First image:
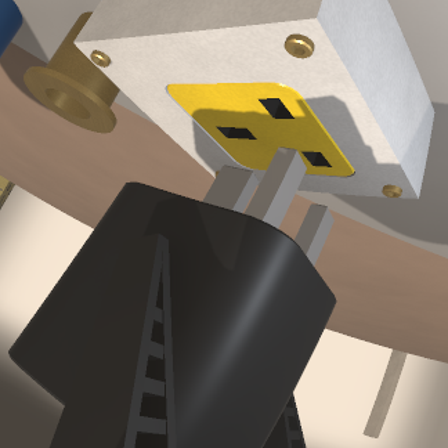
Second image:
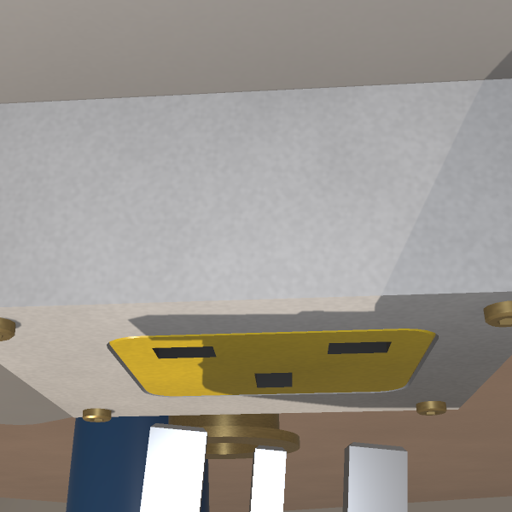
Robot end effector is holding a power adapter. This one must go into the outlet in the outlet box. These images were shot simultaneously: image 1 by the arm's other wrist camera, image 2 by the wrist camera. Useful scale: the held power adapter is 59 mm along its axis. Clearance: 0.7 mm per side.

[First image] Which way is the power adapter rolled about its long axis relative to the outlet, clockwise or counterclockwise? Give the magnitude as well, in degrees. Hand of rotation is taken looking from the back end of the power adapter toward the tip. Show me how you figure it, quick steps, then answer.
Across its tip, its midline runs from [227, 168] to [318, 187]
Matched to the outlet, that would run from [229, 170] to [317, 184]
So it's rolled about 5° clockwise
Final answer: Clockwise, 5°
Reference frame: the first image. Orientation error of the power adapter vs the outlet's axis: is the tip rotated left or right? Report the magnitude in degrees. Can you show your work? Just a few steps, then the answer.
Tip at [270, 177]
30 mm back along its center line: [204, 300]
If it were straight, that would be at [218, 307]
The difference has a component of 16.1 px left
At about 5.16 px/mm, that's 16.1 / 5.16 = 3.1 mm
Its back end leans asin(3.1 / 30) = 6° that way, so its tip points right
Final answer: Right, 6°
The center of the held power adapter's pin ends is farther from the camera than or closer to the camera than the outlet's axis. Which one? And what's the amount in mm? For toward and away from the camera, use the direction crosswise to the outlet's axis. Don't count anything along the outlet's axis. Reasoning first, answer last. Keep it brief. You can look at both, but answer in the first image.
The first image: tip at [270, 177], outlet at [262, 134]
The second image: tip at [272, 443], outlet at [272, 368]
Let g be the gap along the axis, d the offset away from the first image's camera, and s the offset to the right in the first image
s ≈ 5.2 mm
In the first image it looks 8.2 mm out along the axis: 0.91 g + 0.41 d - 0.01 s = 8.2
In the second image it looks -0.4 mm across the axis (right is positive): 0.82 d + 0.58 s = -0.4
Solving: g = 10.9 mm, d = -4.2 mm
Final answer: Closer, 4.2 mm
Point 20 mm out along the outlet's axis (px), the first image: [231, 212]
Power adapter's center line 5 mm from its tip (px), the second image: [269, 486]
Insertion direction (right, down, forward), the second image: [-0.01, -0.89, 0.45]
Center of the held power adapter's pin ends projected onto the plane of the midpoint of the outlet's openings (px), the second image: [269, 356]
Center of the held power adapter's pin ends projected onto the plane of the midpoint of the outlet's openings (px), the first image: [286, 134]
